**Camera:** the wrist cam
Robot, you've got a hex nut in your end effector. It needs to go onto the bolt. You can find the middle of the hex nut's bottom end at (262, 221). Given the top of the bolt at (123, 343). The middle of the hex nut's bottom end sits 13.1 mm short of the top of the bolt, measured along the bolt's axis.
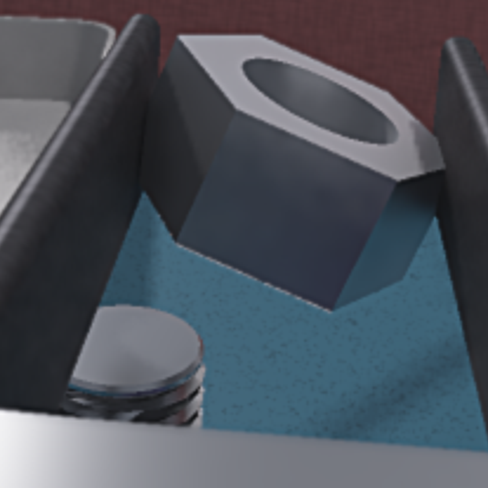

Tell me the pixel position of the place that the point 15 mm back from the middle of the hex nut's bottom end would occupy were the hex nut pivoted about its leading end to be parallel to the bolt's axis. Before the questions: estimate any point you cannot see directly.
(270, 103)
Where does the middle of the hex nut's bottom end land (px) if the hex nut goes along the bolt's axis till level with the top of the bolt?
(256, 318)
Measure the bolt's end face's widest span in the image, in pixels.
154 px
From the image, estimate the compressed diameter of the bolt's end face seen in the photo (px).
80 px
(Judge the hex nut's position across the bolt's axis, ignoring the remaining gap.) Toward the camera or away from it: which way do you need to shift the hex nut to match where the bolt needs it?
Toward
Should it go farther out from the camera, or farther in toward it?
Farther in toward the camera, 7.1 mm.
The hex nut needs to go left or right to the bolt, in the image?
Left
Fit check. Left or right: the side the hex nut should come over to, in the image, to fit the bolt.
Left
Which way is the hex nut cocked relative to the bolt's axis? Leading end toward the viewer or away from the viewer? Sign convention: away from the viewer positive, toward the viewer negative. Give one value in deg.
1
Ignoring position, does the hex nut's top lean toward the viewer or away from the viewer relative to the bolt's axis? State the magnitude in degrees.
toward, 1°
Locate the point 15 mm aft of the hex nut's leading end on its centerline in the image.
(313, 114)
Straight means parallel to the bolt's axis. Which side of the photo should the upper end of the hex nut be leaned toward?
The left.
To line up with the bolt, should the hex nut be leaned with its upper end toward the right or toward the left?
Its upper end should be leaned toward the left.
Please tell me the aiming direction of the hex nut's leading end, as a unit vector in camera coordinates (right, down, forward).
[-0.40, 0.88, 0.24]
